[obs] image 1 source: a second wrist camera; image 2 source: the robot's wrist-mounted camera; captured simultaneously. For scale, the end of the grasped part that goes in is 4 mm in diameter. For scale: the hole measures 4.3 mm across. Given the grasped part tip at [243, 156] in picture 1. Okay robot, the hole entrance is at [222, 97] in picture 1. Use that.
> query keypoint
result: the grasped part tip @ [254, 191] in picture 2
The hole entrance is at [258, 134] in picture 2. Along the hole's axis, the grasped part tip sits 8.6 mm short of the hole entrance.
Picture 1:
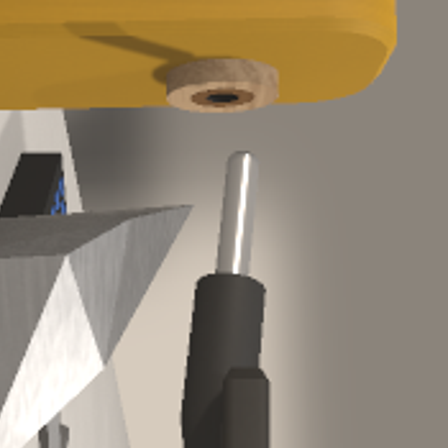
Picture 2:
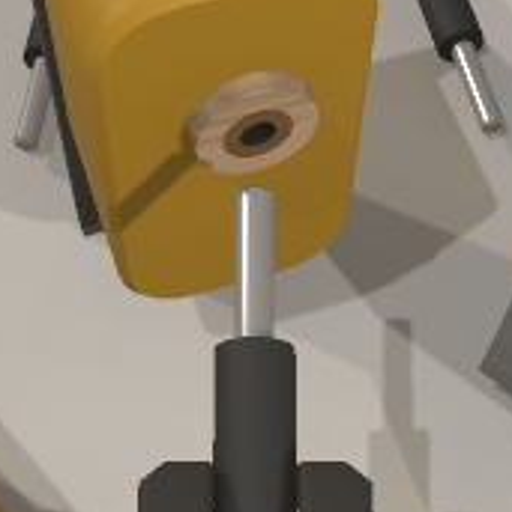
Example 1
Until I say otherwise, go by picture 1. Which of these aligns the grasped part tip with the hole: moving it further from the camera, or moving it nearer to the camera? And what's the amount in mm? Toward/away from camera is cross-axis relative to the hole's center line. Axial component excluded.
further, 3.2 mm
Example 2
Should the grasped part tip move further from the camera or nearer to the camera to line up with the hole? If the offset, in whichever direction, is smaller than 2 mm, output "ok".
further
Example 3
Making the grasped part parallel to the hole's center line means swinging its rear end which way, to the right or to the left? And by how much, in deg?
right, 7°
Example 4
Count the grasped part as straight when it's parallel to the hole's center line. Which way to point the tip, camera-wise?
Toward the camera.
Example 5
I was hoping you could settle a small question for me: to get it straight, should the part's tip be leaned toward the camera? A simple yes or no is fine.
Yes
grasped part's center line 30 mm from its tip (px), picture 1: [221, 384]
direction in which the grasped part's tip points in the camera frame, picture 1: [0.09, -0.90, 0.42]
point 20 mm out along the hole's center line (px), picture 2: [317, 281]
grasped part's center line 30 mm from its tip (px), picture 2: [255, 464]
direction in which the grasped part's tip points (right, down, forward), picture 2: [0.00, -0.94, 0.34]
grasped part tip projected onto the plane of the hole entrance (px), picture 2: [230, 129]
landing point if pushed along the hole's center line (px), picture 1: [241, 90]
